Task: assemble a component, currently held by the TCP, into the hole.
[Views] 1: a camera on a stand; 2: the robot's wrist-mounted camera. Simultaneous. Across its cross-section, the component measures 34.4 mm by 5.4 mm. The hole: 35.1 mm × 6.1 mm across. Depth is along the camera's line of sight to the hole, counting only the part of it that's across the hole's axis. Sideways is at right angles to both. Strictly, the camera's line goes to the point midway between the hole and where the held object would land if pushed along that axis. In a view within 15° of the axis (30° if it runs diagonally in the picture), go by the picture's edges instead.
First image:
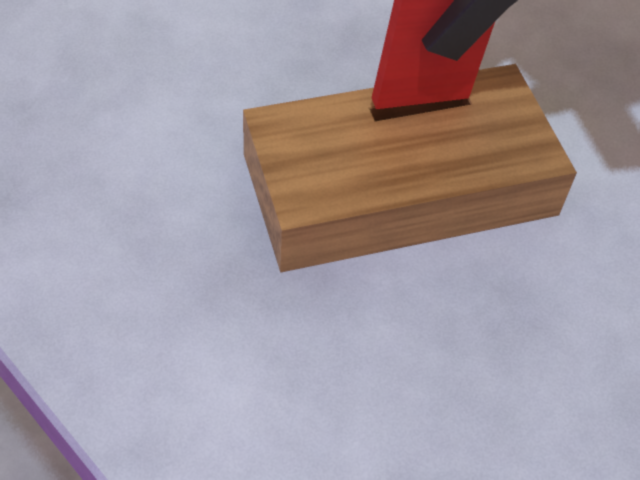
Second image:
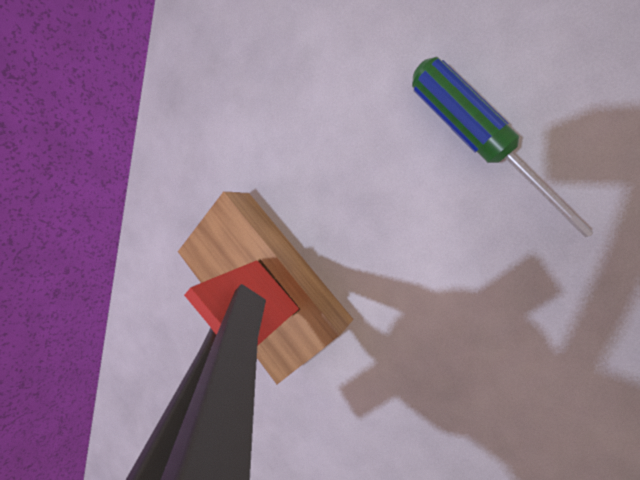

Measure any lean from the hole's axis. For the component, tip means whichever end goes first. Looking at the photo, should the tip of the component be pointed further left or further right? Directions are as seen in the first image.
It should be pointed further right.

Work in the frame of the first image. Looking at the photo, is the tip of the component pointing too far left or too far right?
It's pointing too far left.

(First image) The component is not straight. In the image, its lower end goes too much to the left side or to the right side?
left

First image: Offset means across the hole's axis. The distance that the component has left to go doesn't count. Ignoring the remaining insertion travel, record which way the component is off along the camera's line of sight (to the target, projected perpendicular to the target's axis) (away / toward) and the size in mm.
Away, 1.0 mm

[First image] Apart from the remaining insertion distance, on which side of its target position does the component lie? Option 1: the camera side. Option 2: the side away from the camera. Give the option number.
2

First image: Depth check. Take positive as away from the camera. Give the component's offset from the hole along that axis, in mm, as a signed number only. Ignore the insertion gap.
+1.0

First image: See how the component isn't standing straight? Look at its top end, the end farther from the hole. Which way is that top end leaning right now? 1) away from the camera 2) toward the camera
1

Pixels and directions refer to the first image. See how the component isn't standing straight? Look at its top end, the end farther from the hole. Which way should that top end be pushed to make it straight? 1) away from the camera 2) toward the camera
2

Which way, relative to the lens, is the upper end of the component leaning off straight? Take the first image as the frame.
Away from the lens
